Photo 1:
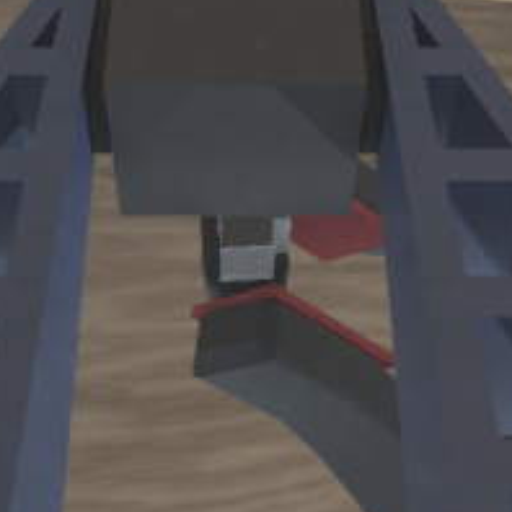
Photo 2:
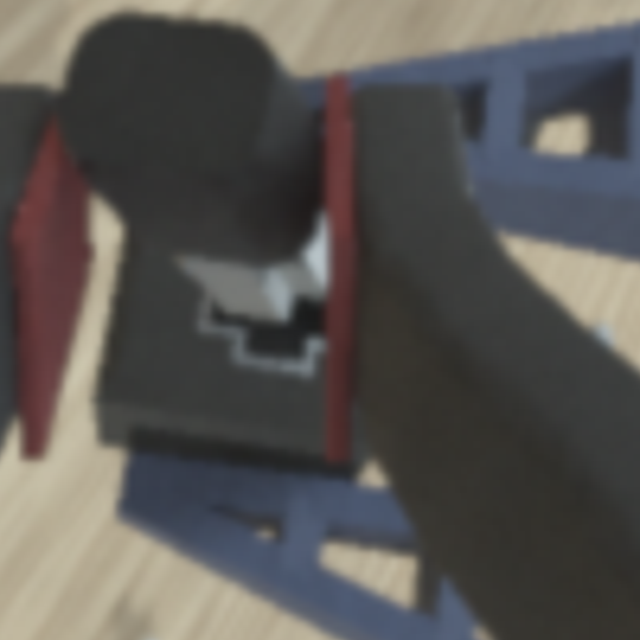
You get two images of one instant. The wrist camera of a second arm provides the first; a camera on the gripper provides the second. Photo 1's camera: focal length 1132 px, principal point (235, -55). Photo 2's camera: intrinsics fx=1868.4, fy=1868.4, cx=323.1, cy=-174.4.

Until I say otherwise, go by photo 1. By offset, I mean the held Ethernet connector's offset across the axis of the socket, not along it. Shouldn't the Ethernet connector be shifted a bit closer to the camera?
Yes
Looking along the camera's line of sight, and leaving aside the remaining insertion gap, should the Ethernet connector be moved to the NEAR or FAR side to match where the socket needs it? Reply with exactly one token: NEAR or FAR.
NEAR
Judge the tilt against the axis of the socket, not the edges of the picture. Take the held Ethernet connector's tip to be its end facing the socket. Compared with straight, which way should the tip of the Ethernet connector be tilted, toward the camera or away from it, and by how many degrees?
Away from the camera, 14.6°
